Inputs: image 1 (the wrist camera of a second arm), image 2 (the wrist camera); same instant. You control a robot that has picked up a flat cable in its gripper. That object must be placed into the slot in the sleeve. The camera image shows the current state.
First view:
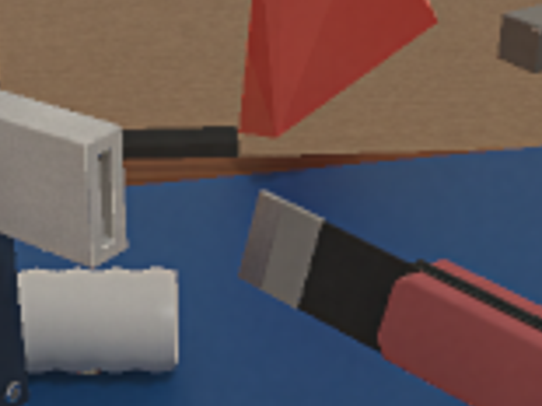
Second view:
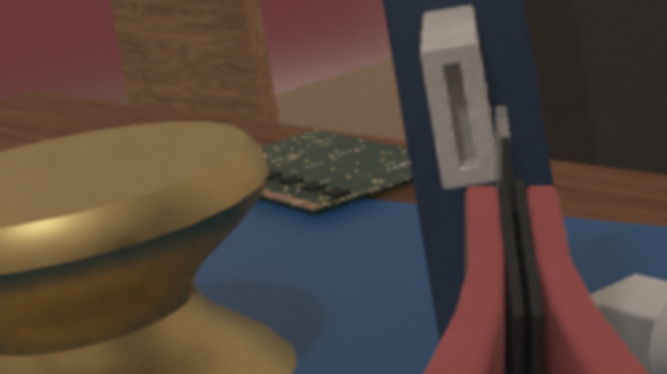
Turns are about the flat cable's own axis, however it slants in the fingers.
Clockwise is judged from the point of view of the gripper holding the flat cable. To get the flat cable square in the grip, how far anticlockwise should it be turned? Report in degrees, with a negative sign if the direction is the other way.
0
